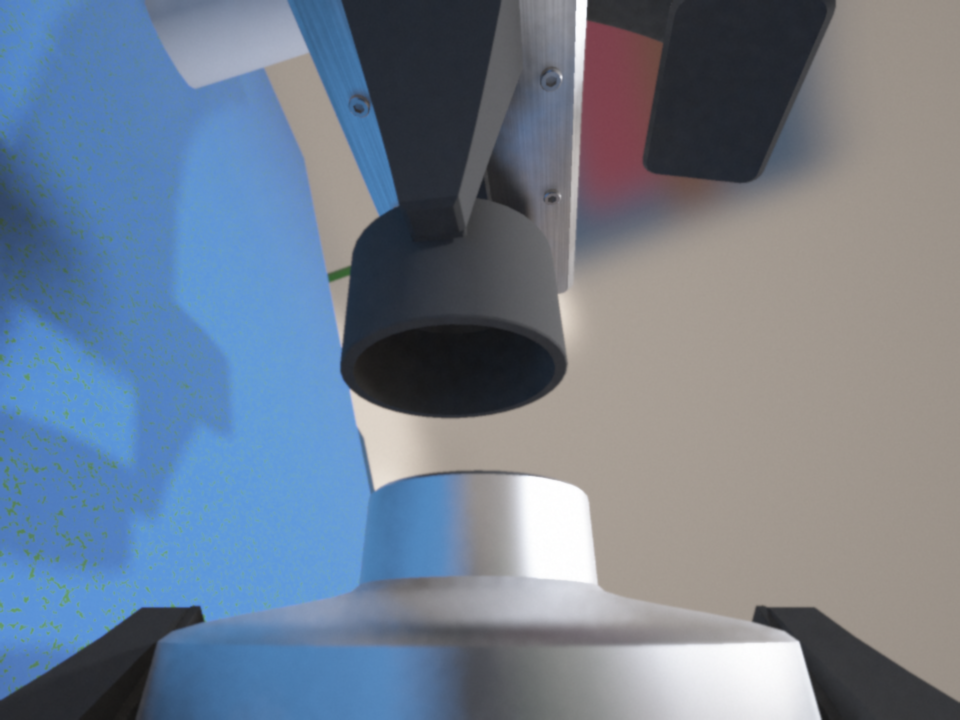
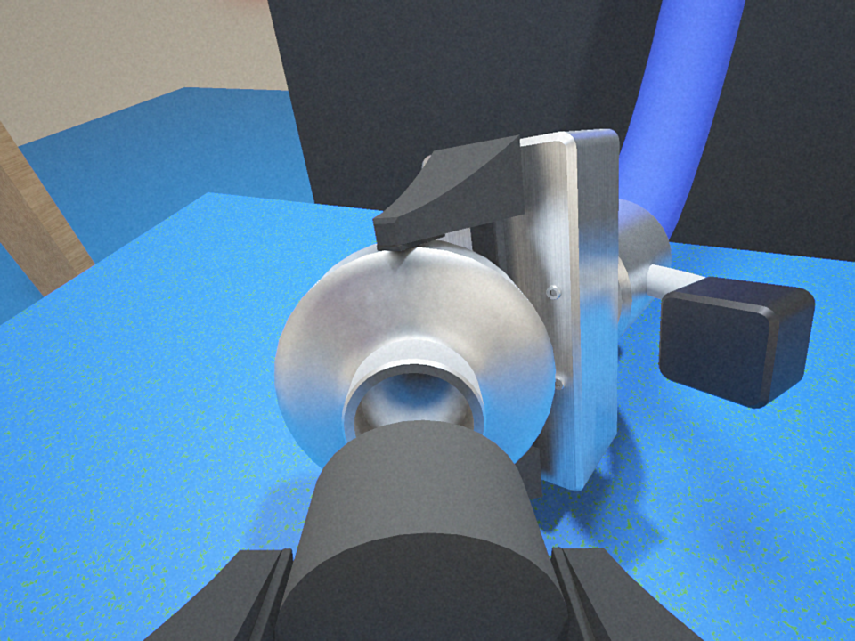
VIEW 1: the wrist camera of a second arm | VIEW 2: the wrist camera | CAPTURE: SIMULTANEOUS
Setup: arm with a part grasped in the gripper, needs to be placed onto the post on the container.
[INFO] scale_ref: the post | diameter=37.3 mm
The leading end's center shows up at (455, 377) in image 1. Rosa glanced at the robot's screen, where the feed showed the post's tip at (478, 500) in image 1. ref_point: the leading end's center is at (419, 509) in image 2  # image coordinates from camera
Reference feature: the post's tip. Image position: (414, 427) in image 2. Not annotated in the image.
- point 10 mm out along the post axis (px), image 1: (478, 445)
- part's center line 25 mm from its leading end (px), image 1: (453, 276)
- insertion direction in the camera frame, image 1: [0.00, 0.87, -0.49]
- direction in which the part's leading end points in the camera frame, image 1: [0.04, 0.88, -0.47]
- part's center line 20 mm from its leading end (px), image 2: (422, 603)
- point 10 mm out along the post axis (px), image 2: (413, 451)
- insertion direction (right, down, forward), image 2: [-0.01, -0.33, 0.94]
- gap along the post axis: 2.35 cm
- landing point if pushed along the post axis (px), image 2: (420, 441)
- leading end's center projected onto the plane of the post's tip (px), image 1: (452, 499)
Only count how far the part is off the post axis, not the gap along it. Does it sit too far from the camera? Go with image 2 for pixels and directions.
Yes.
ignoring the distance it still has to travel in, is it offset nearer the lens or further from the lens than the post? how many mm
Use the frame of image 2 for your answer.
further from the lens, 4.3 mm
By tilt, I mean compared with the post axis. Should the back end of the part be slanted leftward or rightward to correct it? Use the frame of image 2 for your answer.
It should be slanted leftward.
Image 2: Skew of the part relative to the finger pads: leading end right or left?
left
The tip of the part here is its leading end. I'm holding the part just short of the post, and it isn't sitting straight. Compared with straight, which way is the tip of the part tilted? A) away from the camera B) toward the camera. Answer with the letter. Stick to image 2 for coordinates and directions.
B
